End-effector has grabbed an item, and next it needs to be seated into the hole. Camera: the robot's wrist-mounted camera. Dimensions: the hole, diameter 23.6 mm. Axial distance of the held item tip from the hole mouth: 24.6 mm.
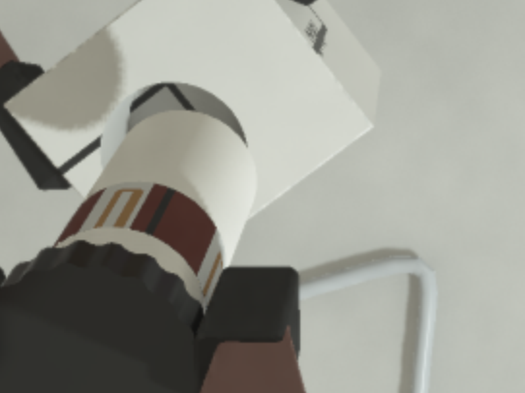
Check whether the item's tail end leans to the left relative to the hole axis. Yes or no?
Yes

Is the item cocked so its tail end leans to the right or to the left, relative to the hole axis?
Left

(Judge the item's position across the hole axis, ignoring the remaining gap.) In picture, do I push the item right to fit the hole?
No

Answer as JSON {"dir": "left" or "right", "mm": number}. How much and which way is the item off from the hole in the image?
{"dir": "right", "mm": 6}

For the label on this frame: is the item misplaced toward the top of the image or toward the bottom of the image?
Top

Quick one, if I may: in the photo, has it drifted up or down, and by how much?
Up, 3 mm

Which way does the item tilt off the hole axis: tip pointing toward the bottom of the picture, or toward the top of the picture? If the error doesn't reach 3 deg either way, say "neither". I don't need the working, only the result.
Up
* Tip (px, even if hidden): [187, 174]
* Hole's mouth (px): [174, 154]
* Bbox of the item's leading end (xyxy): [123, 114, 250, 232]
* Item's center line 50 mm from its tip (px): [95, 352]
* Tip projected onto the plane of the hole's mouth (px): [211, 133]
